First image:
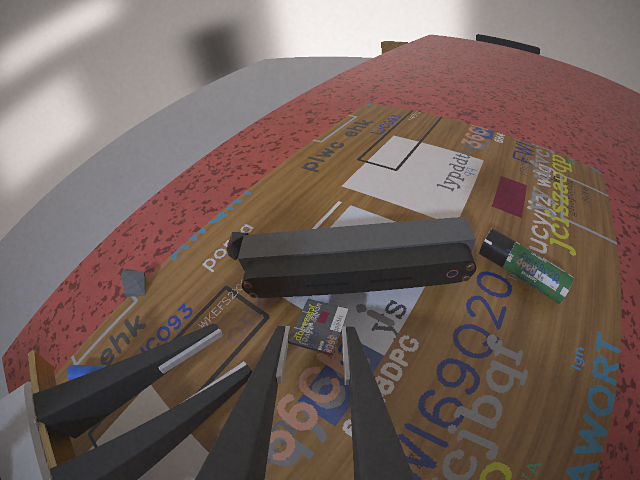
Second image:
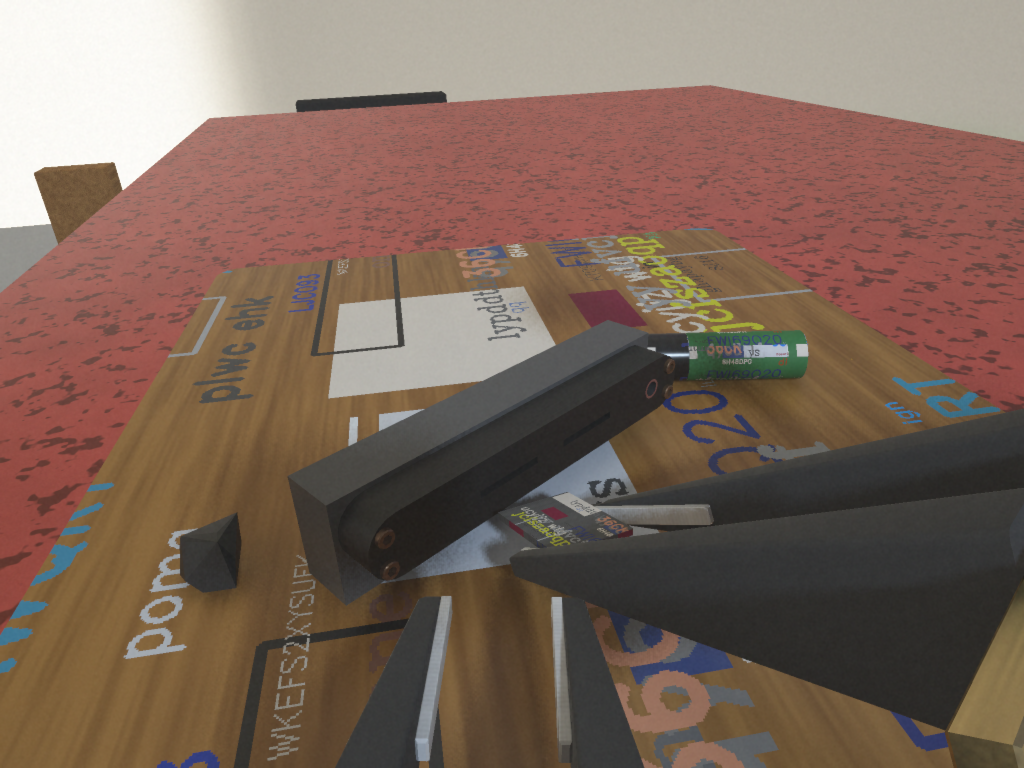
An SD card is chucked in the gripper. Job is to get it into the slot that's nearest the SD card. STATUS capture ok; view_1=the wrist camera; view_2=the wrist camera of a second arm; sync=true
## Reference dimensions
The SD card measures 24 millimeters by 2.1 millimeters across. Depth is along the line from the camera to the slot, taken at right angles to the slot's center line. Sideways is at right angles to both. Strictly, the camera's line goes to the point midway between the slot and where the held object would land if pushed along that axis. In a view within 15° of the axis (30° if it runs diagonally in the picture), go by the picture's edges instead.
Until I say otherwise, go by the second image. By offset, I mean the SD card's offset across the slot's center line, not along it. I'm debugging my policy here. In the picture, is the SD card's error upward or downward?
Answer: Downward
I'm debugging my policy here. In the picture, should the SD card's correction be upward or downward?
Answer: Upward
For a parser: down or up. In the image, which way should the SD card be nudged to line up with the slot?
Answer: up
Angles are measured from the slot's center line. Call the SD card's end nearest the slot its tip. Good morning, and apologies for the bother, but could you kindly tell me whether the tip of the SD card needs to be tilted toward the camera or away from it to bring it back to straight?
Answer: Toward
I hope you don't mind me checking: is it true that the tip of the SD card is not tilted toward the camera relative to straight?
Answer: Yes
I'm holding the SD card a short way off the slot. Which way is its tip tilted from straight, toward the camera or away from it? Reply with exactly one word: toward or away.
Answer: away
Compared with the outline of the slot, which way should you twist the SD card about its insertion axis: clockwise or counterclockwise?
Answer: Twist it counterclockwise.
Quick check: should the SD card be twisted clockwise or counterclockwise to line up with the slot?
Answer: counterclockwise
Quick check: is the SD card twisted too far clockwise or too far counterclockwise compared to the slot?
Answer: clockwise
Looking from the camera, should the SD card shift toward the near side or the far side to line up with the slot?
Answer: Near side
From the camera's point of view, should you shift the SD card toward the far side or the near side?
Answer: The near side
